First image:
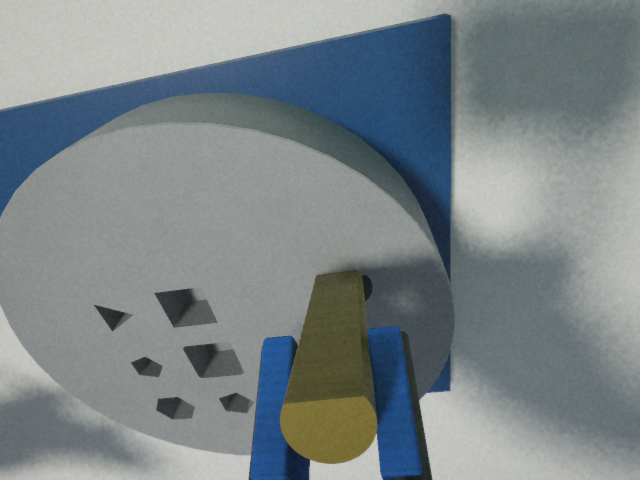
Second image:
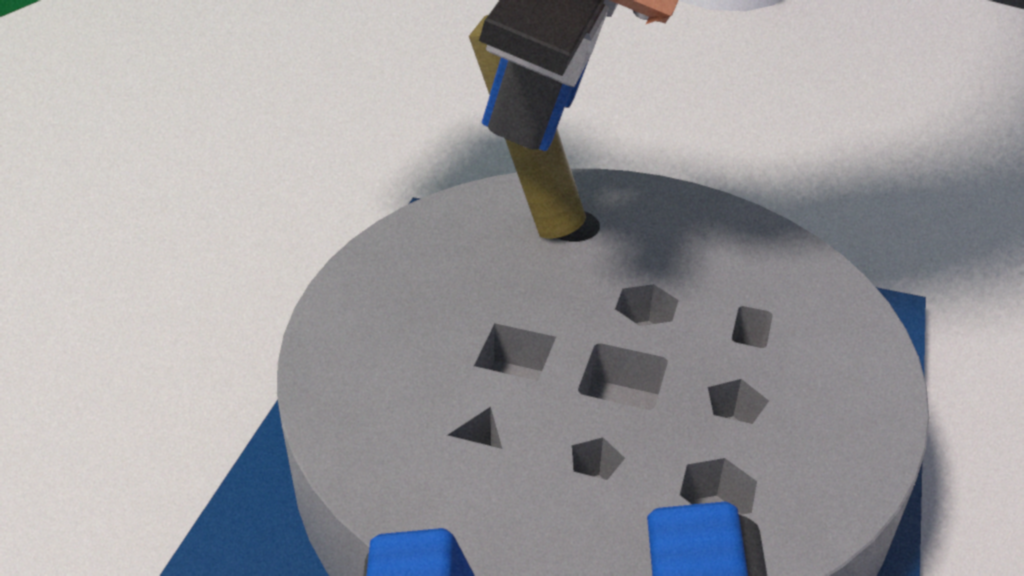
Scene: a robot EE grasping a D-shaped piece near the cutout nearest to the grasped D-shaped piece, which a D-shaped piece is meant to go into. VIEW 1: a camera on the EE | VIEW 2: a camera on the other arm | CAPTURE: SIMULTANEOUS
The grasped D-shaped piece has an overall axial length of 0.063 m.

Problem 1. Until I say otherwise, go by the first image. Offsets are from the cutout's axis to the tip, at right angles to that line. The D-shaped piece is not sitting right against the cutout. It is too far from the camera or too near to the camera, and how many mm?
Too near to the camera, by 2.9 mm.
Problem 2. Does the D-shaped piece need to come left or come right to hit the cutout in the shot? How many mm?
Right, 2.9 mm
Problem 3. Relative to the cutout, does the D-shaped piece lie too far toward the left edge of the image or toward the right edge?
It lies too far toward the left edge.
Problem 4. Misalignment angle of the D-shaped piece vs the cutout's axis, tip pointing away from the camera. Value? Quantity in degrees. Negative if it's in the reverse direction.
20
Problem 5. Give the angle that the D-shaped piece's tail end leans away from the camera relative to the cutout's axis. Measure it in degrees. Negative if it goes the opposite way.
-20
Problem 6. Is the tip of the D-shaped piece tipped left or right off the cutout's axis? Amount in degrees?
right, 1 degree
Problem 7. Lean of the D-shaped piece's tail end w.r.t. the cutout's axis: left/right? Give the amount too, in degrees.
left, 1 degree
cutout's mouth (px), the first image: (347, 288)
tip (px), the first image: (338, 285)
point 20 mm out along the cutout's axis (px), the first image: (349, 334)
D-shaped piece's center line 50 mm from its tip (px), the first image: (331, 377)
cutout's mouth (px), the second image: (572, 225)
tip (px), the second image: (559, 223)
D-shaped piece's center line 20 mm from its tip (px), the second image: (539, 164)
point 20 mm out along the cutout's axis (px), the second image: (575, 168)
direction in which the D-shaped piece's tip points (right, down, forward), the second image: [0.31, 0.80, 0.52]
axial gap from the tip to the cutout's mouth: 1.8 mm
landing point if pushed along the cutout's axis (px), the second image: (559, 227)
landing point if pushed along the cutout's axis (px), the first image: (338, 281)
